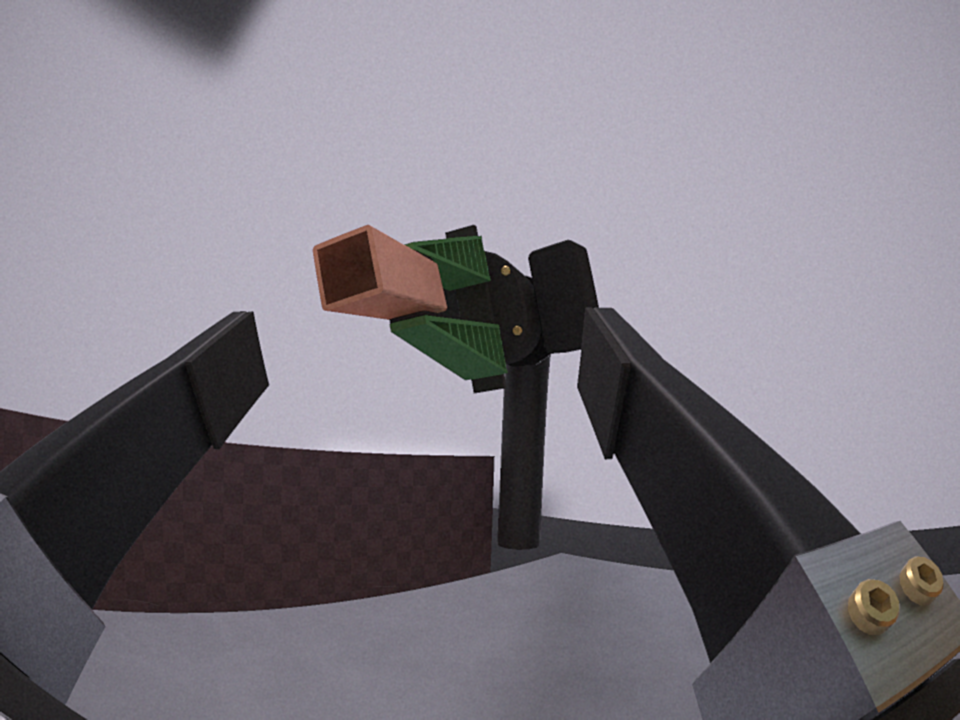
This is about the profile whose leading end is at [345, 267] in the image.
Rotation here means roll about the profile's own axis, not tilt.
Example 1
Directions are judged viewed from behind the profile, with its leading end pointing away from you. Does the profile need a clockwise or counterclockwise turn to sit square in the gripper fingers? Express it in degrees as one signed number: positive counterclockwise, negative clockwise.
2.9

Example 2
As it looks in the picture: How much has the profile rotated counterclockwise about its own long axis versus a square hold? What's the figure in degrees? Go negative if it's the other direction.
2.9
